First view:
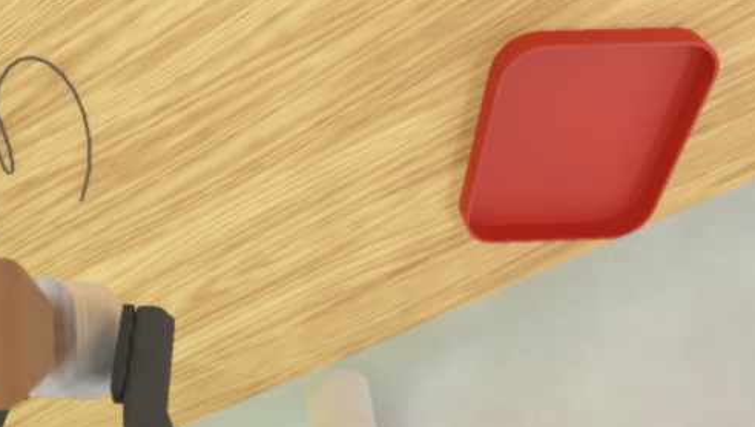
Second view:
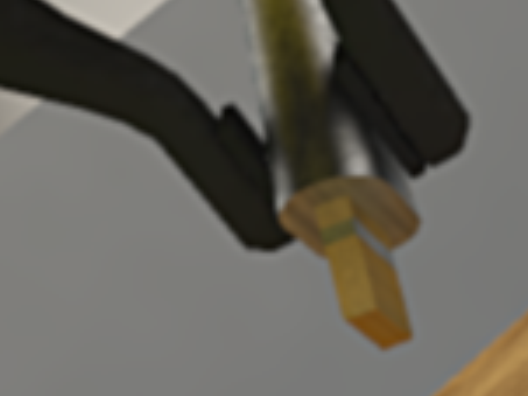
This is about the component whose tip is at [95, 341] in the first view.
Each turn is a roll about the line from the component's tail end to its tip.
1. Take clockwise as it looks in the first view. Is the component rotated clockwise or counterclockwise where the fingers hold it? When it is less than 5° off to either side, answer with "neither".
counterclockwise
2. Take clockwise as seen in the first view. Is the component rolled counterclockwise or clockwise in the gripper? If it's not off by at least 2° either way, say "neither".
counterclockwise
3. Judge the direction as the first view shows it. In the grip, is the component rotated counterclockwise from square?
yes
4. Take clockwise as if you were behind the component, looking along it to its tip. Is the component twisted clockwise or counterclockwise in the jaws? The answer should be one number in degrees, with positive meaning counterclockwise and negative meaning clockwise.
7
